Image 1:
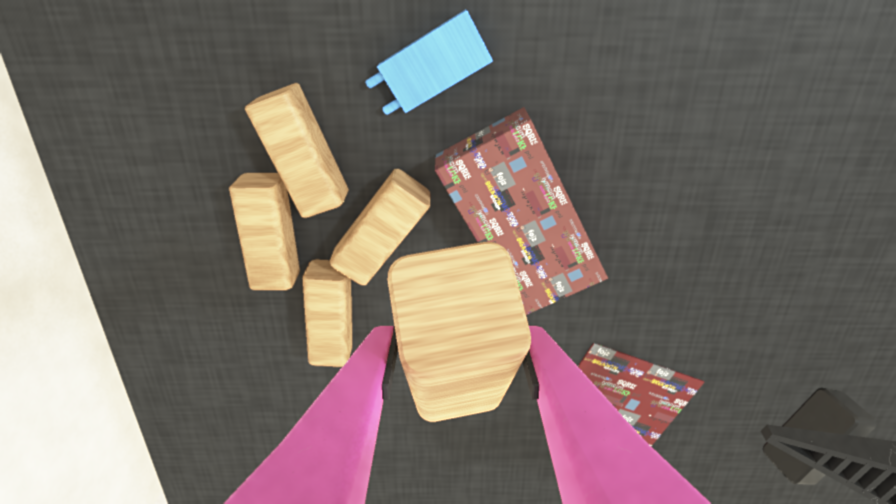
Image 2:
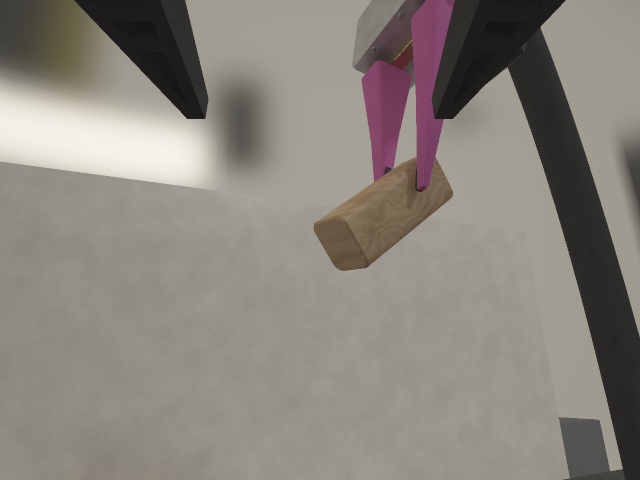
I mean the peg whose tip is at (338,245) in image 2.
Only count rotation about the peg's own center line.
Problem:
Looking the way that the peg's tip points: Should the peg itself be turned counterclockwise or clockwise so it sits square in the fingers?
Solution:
clockwise
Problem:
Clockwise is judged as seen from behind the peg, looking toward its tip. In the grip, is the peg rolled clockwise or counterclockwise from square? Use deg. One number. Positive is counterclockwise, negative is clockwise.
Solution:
11
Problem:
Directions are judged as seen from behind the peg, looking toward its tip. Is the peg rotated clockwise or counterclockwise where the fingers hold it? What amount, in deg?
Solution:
counterclockwise, 11°
